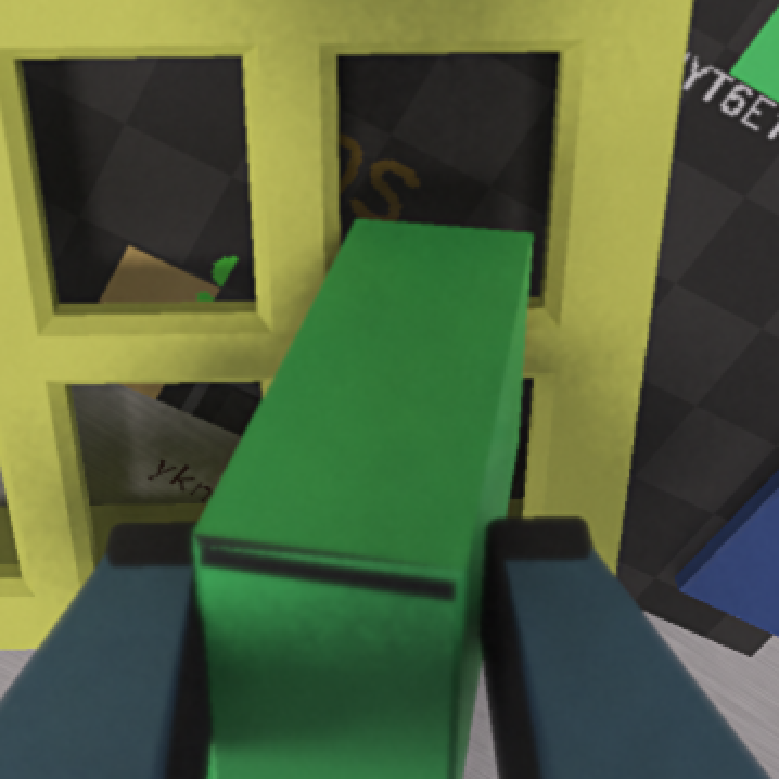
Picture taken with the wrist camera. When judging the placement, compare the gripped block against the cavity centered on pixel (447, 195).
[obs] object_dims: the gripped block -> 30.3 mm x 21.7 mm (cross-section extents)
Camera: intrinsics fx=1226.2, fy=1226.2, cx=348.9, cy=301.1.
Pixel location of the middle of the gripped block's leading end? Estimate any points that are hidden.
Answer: (440, 331)
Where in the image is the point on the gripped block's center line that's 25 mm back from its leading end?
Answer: (407, 438)
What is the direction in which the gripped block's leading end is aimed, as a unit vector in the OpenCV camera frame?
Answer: [0.21, -0.45, 0.87]
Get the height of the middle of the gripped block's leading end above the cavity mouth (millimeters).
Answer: 4.9
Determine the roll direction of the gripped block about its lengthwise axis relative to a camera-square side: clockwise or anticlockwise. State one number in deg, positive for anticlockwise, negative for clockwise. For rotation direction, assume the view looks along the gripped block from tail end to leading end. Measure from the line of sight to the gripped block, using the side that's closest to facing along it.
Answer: 13
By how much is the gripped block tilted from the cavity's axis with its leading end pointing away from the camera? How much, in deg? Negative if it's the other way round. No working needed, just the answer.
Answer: 5
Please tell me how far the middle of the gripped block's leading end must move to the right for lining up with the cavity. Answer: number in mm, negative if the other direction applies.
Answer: 3.5
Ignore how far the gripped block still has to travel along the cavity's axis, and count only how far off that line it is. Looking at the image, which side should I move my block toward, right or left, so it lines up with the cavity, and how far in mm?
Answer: Right, 3.5 mm
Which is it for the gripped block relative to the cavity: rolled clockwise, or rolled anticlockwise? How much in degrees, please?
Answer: 0 deg
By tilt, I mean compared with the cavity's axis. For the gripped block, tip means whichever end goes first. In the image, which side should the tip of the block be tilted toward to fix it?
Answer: Left
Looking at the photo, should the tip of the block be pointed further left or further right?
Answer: It should be pointed further left.
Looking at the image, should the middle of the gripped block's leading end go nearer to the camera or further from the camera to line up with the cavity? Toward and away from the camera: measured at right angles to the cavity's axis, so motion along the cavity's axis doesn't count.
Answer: Nearer
